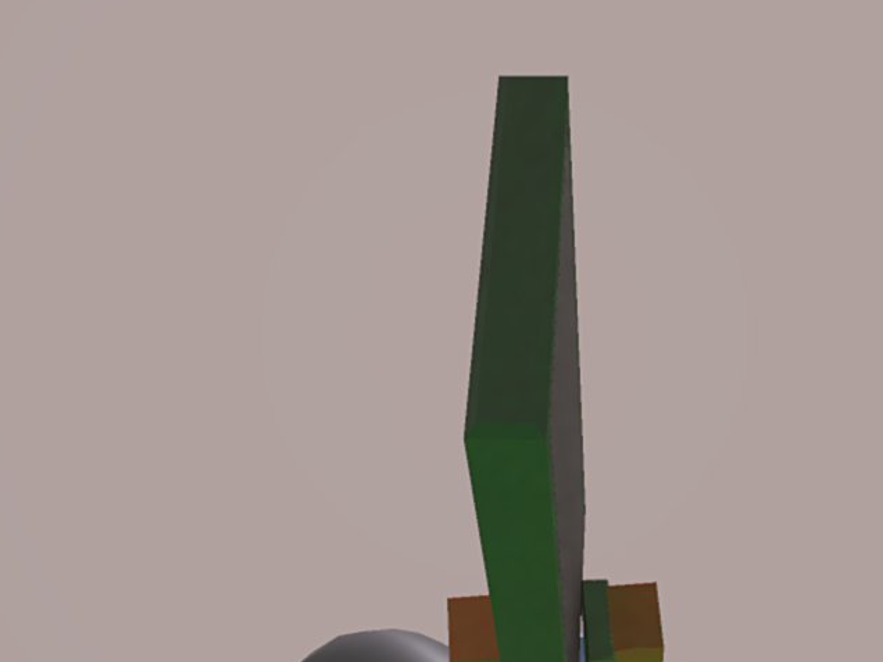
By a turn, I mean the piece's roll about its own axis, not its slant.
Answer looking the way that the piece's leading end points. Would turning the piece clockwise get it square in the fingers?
Yes

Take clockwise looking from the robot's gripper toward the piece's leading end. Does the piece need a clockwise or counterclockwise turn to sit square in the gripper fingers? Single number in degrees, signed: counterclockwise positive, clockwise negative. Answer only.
-7

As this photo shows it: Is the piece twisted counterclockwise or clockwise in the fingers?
Clockwise
